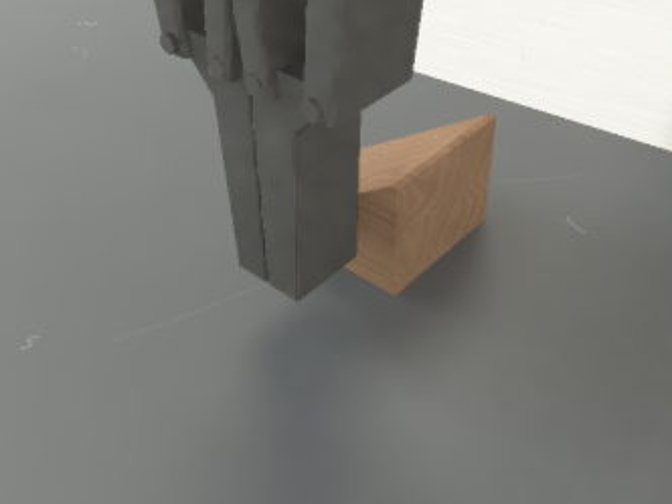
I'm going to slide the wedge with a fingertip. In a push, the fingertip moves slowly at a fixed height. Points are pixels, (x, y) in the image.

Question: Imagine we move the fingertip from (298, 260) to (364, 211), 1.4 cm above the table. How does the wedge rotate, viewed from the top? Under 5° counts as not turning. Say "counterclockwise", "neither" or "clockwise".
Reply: neither
